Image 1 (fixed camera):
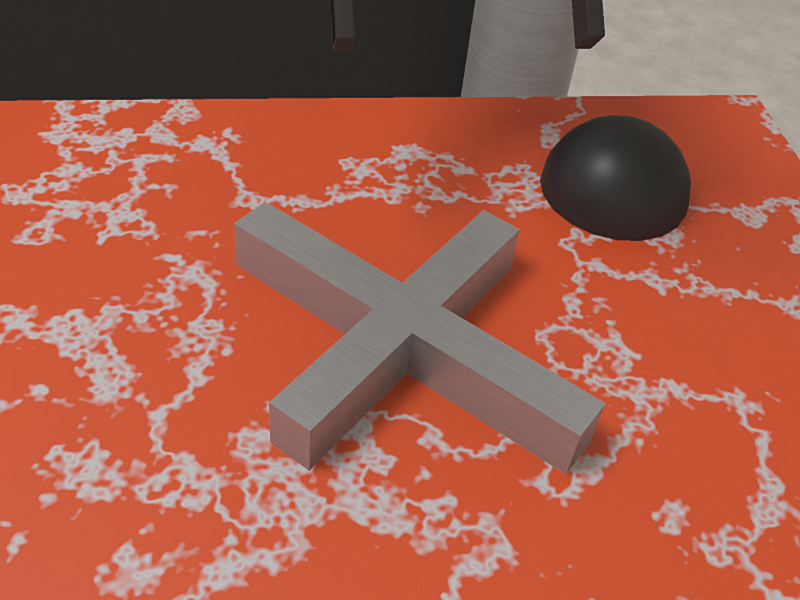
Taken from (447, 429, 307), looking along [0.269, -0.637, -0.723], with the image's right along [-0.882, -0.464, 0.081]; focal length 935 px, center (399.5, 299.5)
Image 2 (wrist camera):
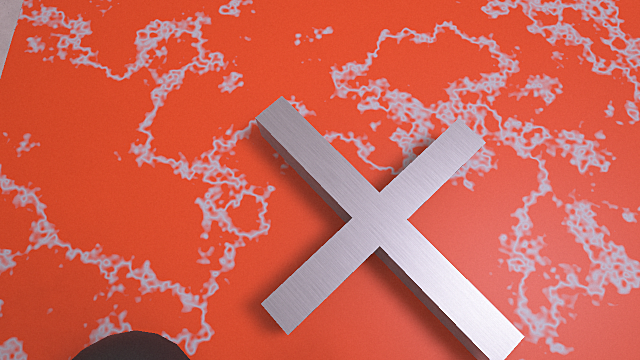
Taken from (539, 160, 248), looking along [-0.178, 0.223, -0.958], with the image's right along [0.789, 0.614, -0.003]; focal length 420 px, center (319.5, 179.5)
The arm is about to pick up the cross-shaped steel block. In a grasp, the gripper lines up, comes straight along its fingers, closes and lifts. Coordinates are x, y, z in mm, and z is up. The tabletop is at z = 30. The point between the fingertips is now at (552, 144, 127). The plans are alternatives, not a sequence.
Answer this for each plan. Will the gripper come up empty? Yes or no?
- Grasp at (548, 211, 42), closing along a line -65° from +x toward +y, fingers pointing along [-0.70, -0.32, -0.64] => Yes
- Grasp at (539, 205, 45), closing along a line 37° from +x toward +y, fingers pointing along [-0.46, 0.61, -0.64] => Yes
